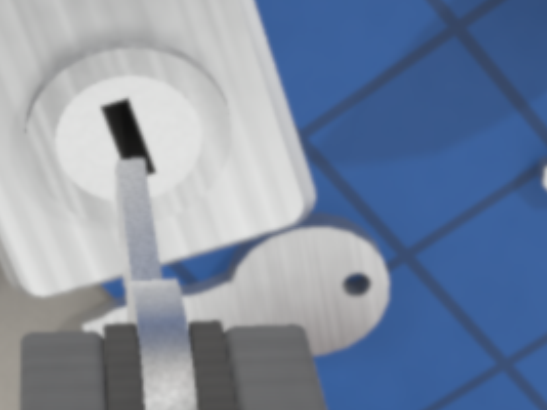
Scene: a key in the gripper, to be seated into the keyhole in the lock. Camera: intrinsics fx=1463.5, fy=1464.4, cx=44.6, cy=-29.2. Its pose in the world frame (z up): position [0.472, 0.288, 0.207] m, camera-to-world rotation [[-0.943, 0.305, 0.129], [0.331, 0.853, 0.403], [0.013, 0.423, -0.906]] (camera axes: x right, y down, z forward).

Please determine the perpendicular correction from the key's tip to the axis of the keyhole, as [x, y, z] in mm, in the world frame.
[0.3, 3.7, 0.0]

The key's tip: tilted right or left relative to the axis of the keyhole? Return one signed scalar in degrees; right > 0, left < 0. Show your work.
Tip at [128, 180]
20 mm back along its center line: [147, 326]
If it were straight, that would be at [144, 318]
The difference has a component of 1.8 px right
At about 12.44 px/mm, that's 1.8 / 12.44 = 0.1 mm
Its tail end leans asin(0.1 / 20) = 0° that way
Final answer: 0

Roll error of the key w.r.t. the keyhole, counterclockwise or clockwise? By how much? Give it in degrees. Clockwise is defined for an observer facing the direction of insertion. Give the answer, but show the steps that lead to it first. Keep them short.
Across its tip, its midline runs from [115, 181] to [141, 179]
Matched to the keyhole, that would run from [115, 184] to [141, 176]
So it's rolled about 17° clockwise
Final answer: clockwise, 17 degrees

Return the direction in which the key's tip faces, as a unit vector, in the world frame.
[0.00, -0.05, -1.00]

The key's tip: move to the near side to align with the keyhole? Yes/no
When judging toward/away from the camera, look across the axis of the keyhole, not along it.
no

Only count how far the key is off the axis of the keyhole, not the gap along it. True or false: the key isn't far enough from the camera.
True

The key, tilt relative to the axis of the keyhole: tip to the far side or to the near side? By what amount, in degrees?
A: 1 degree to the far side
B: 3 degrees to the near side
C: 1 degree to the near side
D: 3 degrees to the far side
B

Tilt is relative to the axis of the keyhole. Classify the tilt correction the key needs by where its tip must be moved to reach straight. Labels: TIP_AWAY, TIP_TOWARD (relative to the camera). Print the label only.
TIP_AWAY

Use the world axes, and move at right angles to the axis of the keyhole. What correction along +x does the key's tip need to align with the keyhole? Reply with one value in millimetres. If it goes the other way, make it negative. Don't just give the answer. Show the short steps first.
Move right ≈ 0.5 mm, along [-0.98, 0.21, 0.00]
Move to the far side ≈ 3.7 mm, along [0.21, 0.98, 0.00]
x: 0.5 × -0.98 + 3.7 × 0.21 = 0.3 mm
Final answer: +0.3

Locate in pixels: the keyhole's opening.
[128, 139]

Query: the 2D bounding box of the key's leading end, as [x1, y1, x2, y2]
[115, 168, 141, 192]

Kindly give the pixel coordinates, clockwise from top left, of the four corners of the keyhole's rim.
[99, 106], [128, 97], [157, 172], [128, 181]

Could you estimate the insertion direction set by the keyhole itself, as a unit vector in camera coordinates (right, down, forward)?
[-0.01, -0.42, 0.91]

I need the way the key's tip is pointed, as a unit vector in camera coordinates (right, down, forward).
[-0.03, -0.46, 0.89]

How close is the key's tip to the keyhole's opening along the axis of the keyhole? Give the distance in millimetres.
12.9 mm

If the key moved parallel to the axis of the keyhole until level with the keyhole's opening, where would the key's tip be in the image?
[120, 109]
